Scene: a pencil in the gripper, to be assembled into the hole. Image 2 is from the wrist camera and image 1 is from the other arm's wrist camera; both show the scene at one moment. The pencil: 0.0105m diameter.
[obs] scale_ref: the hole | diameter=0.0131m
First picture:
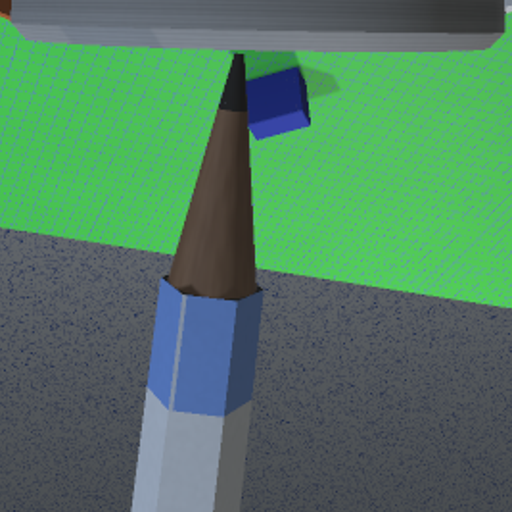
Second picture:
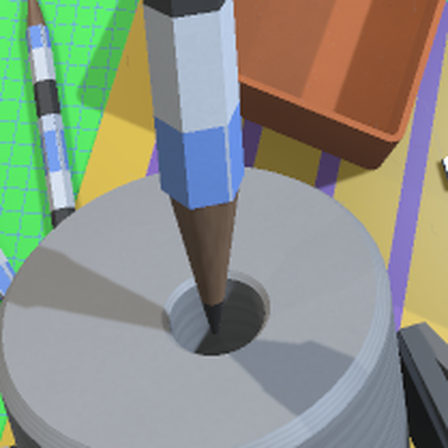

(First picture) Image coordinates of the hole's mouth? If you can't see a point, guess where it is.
[231, 43]
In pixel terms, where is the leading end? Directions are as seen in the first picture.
[239, 53]
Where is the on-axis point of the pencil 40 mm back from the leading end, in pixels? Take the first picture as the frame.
[190, 466]
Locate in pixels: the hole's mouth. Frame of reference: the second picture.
[215, 310]
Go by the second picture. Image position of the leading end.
[215, 331]
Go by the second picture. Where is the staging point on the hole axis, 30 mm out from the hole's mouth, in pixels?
[177, 121]
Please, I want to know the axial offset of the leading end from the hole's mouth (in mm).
1 mm
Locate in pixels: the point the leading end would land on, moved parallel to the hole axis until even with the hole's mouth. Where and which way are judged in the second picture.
[216, 337]
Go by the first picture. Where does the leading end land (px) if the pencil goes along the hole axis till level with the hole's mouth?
[239, 44]
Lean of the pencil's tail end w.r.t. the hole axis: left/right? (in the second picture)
Right
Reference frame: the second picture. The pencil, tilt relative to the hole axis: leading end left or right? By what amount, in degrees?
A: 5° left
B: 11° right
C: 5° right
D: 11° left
A
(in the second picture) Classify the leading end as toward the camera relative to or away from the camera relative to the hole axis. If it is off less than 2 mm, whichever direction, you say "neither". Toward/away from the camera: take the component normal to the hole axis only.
Toward
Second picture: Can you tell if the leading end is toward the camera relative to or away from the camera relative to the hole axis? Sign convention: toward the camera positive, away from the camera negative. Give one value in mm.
4
